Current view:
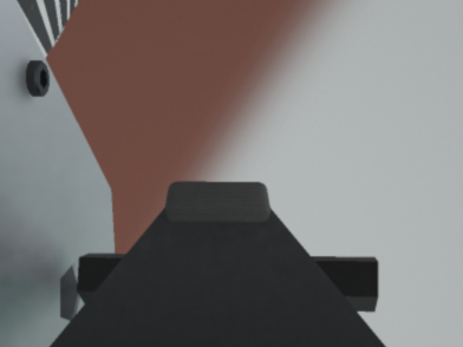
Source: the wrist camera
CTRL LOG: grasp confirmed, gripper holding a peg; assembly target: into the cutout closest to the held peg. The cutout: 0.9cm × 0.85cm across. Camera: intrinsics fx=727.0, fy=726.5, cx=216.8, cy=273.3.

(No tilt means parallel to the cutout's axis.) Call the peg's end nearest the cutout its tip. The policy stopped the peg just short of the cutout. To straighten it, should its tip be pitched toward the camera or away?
Its tip should be pitched away from the camera.
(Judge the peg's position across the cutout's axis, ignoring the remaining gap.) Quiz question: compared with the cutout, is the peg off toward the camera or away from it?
Toward it
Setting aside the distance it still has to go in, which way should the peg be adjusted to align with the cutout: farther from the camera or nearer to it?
Farther
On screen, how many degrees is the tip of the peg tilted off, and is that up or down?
2°, down
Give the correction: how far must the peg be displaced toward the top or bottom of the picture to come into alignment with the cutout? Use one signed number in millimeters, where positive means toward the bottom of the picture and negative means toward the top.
+2.7 mm
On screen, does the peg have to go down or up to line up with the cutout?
Down
